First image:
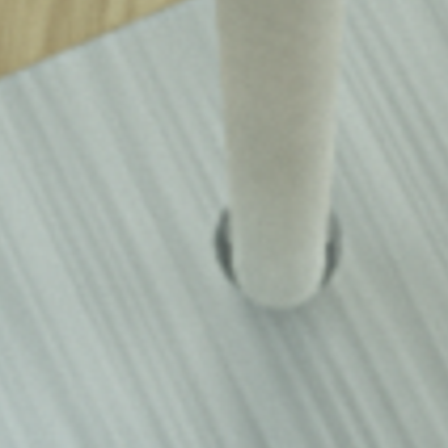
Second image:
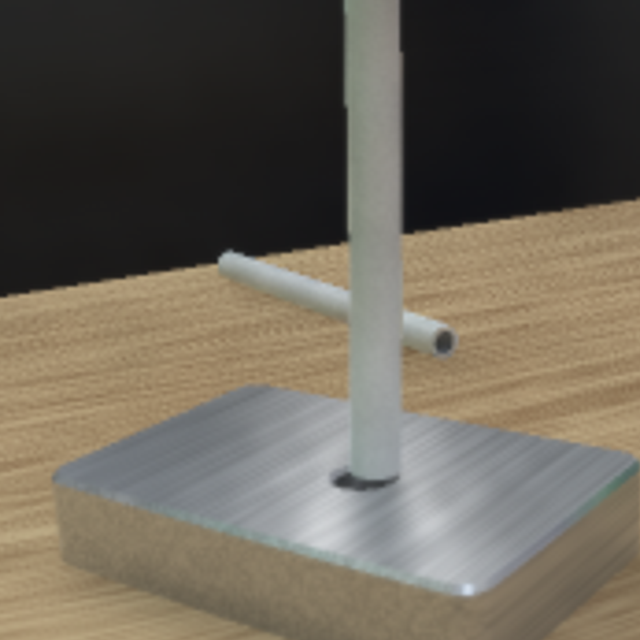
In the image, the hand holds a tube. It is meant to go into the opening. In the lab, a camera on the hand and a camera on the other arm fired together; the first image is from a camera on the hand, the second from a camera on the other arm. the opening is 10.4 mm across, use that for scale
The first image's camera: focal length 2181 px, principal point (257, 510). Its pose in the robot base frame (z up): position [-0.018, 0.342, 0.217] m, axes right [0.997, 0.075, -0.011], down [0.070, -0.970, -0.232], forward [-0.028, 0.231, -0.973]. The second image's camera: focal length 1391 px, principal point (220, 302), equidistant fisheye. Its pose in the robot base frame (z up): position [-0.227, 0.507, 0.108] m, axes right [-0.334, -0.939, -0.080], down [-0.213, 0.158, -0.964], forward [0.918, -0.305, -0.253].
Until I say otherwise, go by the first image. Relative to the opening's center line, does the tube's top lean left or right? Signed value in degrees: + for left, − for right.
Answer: 0

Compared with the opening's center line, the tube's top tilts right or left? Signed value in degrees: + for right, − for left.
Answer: 0

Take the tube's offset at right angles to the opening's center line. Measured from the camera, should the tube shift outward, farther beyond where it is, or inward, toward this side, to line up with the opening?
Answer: Outward

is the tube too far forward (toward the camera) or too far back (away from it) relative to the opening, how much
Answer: too far forward, 2.5 mm

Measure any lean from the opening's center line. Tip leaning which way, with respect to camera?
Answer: Away from the camera.

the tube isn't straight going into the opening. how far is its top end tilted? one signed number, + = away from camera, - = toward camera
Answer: -3°
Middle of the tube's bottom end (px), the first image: (278, 264)
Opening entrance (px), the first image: (278, 241)
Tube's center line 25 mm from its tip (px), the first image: (279, 180)
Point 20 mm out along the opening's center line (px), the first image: (278, 162)
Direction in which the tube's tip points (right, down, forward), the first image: [0.01, 0.18, 0.98]
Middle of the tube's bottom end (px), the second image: (375, 470)
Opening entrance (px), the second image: (363, 476)
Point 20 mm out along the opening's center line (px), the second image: (357, 364)
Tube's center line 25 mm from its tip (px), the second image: (375, 329)
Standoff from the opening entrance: 0.4 mm
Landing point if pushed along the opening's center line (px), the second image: (375, 472)
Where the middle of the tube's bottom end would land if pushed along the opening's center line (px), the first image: (278, 265)

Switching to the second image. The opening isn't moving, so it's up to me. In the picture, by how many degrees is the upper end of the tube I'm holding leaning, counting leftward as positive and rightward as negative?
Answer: -3°

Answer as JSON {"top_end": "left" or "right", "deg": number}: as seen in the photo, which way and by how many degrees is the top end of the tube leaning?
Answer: {"top_end": "right", "deg": 3}
